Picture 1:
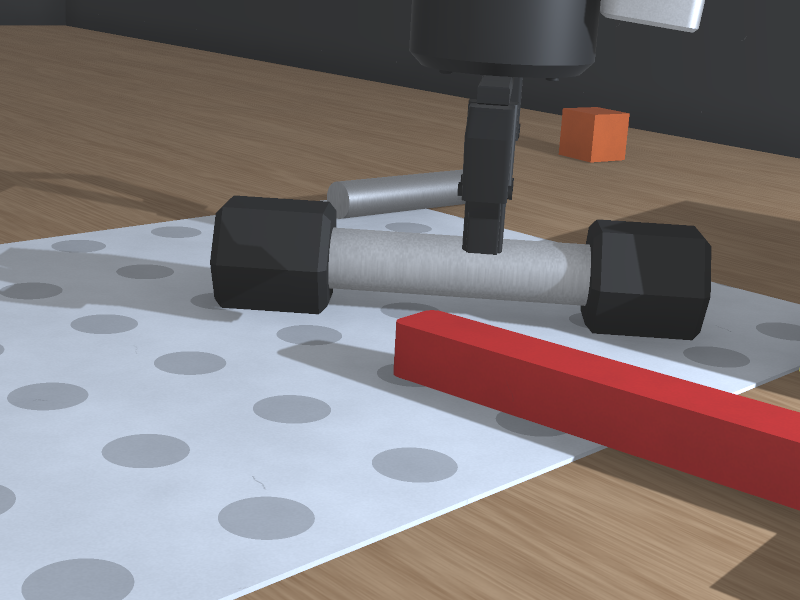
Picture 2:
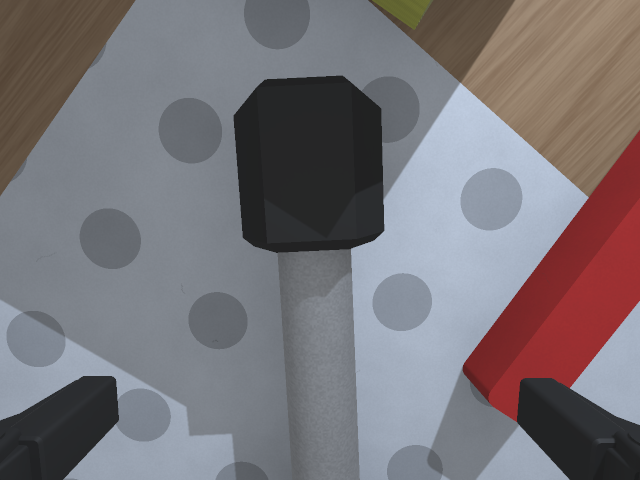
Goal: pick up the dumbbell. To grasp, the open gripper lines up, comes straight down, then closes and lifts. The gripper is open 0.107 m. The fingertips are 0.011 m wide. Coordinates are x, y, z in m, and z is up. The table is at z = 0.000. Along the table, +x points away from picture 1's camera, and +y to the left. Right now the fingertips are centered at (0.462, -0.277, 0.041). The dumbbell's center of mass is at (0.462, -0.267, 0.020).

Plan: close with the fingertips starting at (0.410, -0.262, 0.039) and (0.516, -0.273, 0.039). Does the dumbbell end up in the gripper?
No
